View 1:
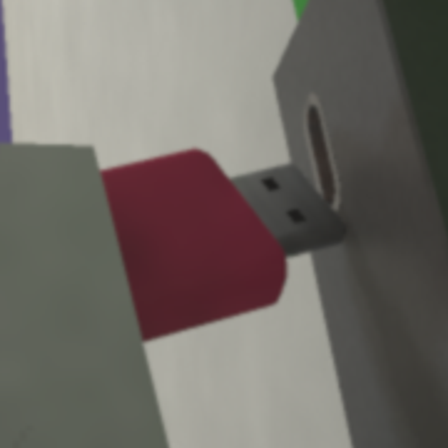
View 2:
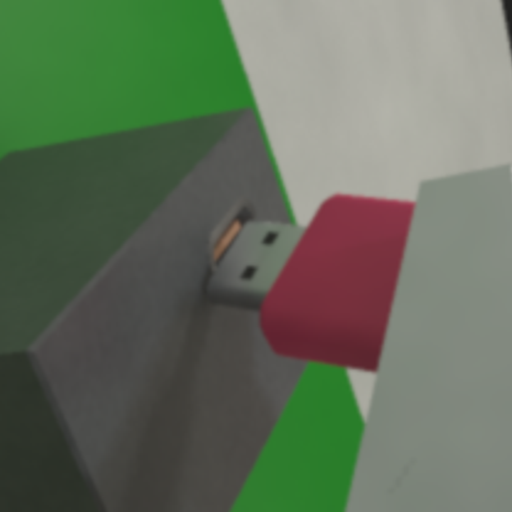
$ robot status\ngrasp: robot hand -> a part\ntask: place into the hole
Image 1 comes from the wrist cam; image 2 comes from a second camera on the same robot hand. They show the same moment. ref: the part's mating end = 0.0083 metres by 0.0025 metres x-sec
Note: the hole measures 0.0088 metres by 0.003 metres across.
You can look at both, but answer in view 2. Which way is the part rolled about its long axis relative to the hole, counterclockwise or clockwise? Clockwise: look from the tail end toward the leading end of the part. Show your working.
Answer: Across its leading end, its midline runs from (206, 299) to (254, 224)
Matched to the hole, that would run from (201, 286) to (259, 237)
So it's rolled about 20° counterclockwise
So: Counterclockwise

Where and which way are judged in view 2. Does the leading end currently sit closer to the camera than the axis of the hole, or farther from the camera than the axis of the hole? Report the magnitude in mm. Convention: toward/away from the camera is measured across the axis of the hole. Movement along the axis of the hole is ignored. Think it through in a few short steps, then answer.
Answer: View 2: leading end at (231, 261), hole at (234, 239)
View 1: leading end at (316, 202), hole at (321, 154)
Let g be the gap along the axis, d the offset away from view 2's camera, and s the offset downward in view 2
s ≈ 1.7 mm
In view 2 it looks -0.5 mm out along the axis: 0.9 g + 0.44 d = -0.5
In view 1 it looks 3.6 mm across the axis (down is positive): -1.0 d - 0.04 s = 3.6
Solving: g = 1.2 mm, d = -3.7 mm
So: 3.7 mm closer

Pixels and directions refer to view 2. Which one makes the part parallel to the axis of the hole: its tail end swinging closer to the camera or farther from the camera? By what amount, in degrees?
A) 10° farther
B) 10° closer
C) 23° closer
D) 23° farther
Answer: A

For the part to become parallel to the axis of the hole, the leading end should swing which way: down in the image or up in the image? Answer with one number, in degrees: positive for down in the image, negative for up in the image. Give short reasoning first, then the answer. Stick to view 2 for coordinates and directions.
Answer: Leading end at (231, 261)
10 mm back along its center line: (337, 276)
If it were straight, that would be at (345, 243)
The difference has a component of 30.2 px down in the image
At about 12.86 px/mm, that's 30.2 / 12.86 = 2.3 mm
Its tail end leans asin(2.3 / 10) = 13° that way, so its leading end points up in the image
So: 13

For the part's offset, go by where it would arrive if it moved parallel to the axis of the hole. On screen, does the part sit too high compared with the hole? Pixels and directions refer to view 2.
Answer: No

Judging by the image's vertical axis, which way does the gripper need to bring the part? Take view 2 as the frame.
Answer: Up
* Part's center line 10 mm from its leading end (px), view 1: (203, 231)
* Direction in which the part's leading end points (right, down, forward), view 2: [-0.90, -0.09, 0.43]
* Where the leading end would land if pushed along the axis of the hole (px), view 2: (217, 263)
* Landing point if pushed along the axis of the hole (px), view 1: (332, 201)
